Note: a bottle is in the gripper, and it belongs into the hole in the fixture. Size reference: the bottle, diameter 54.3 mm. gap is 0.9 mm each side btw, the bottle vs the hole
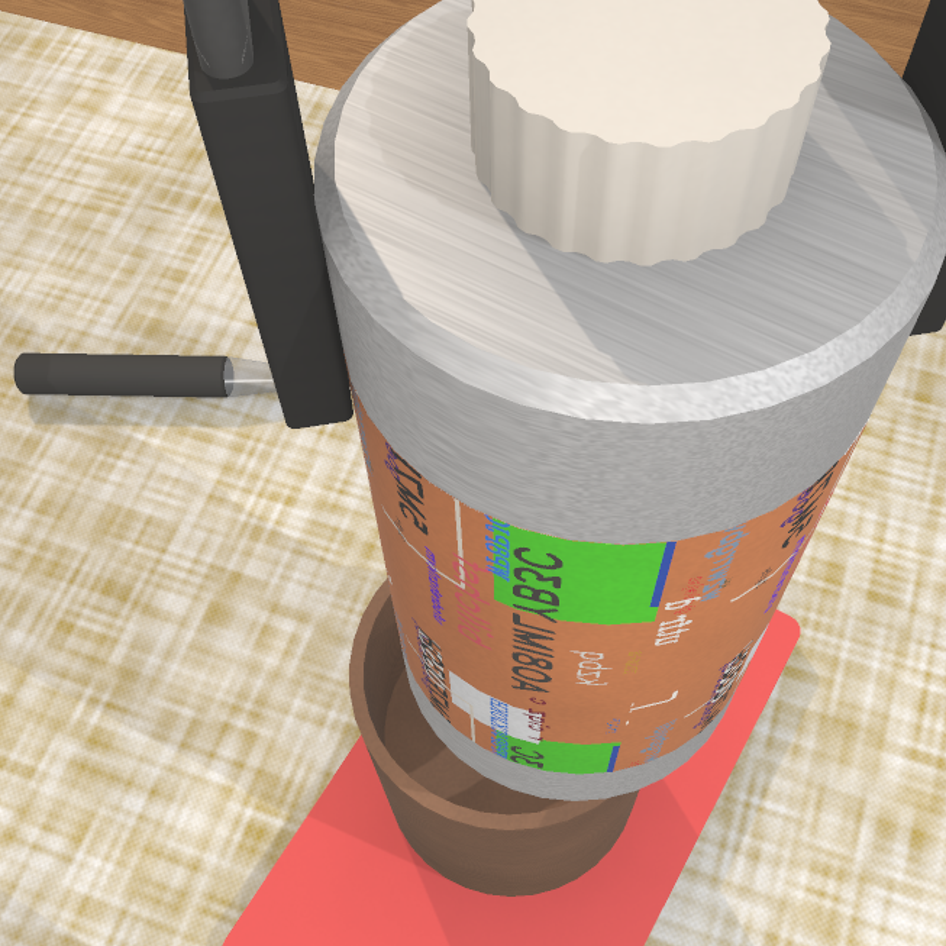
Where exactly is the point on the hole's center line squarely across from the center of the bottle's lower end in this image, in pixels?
[508, 600]
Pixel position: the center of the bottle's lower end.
[569, 639]
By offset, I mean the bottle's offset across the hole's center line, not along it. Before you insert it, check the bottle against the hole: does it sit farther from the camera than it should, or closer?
Closer
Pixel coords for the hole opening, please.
[509, 666]
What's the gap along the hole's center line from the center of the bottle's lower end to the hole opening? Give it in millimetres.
31.5 mm
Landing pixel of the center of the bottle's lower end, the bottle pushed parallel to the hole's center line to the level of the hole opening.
[563, 701]
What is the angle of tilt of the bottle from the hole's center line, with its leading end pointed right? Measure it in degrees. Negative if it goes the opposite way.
-1
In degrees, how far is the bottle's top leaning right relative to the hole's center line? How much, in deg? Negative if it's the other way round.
+1
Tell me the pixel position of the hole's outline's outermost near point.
[501, 814]
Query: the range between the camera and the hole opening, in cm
22.0 cm
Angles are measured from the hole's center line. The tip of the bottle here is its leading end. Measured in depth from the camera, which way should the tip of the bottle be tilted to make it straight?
Away from the camera
